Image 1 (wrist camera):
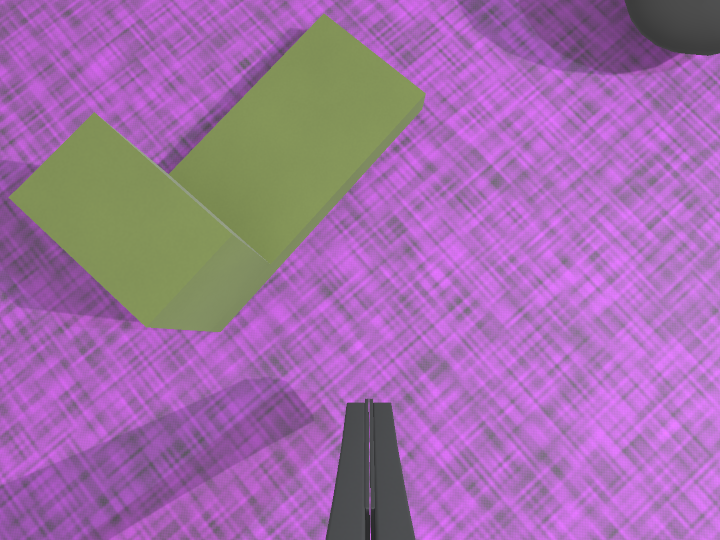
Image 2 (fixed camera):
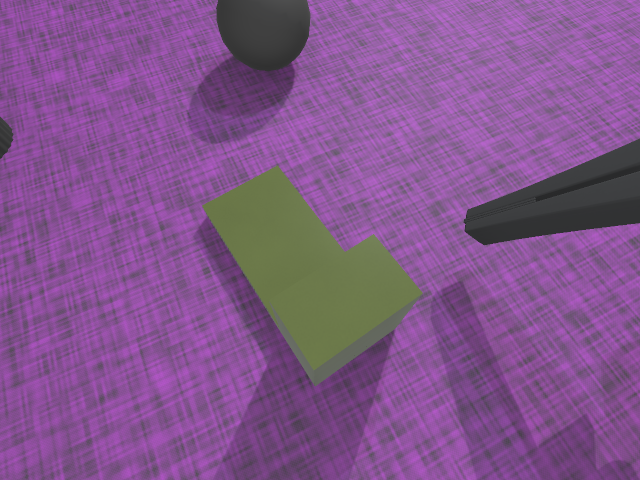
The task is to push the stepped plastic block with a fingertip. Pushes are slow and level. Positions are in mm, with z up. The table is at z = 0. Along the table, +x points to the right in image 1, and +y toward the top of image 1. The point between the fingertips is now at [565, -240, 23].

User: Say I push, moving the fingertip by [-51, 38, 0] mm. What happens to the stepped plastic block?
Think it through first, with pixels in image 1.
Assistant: The push goes from [369, 418] to [200, 288].
In image 1, it goes mostly left.
The center of mass is at [221, 200]. Projected to the push's height, it's at [217, 196].
The push's line passes below the center of mass.
Pushing left, below the center of mass, turns it clockwise.
Answer: It slides, and turns clockwise by about 15° (seen from above).
